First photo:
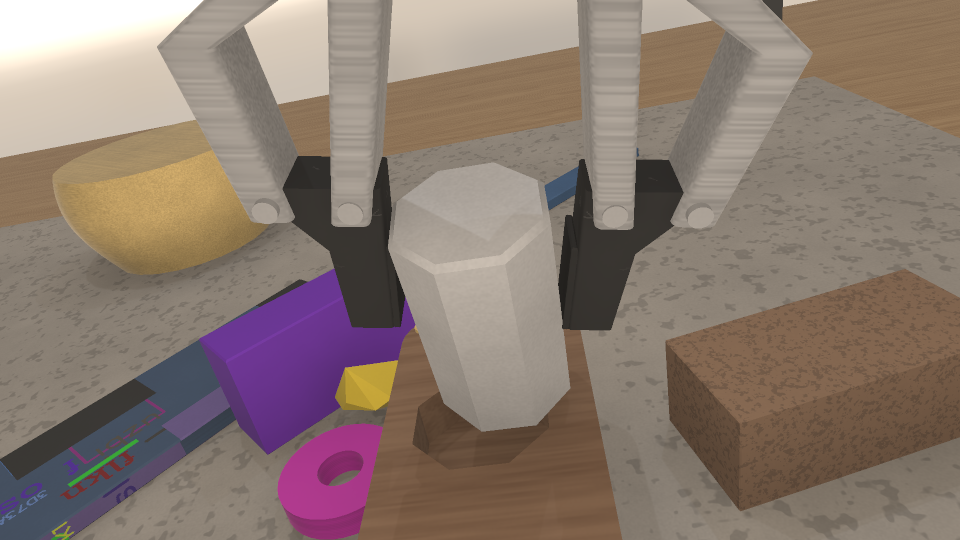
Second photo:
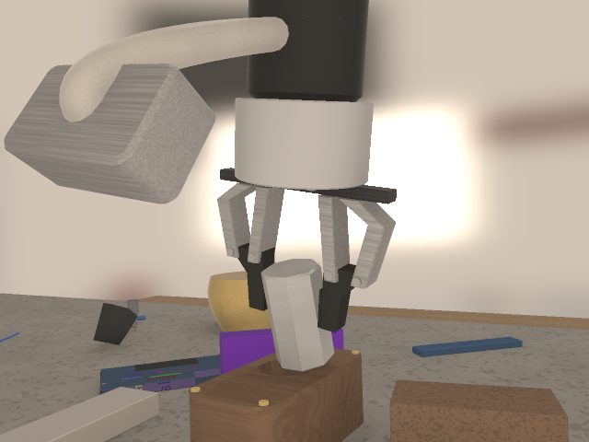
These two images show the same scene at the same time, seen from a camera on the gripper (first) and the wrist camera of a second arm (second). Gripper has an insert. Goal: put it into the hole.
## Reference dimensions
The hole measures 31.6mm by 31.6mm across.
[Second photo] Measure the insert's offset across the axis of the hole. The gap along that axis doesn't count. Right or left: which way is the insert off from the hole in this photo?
It's off to the right.
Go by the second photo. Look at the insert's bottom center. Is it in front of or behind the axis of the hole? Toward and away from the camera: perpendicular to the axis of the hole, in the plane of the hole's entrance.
behind
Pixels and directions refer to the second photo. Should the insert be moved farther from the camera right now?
No
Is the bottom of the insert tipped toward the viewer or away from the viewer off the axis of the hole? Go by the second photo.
away
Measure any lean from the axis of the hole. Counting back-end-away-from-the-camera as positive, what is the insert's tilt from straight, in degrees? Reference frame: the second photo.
-14 degrees
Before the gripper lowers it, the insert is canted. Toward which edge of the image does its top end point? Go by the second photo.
Left
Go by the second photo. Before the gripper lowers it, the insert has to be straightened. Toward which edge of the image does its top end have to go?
Right
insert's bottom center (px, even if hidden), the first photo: (505, 377)
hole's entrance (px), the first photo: (480, 416)
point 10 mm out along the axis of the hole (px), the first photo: (472, 383)
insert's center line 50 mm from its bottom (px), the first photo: (469, 221)
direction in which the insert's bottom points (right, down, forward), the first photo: [0.17, 0.71, 0.69]
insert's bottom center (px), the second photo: (305, 357)
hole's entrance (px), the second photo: (287, 366)
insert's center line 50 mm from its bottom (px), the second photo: (291, 272)
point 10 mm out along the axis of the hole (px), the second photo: (287, 348)
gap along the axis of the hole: 4 mm
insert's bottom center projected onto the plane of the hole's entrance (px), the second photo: (305, 364)
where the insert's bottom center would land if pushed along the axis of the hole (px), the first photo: (508, 390)
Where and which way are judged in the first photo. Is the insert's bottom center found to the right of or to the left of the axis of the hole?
right
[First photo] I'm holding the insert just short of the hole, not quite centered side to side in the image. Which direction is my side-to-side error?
Rightward.
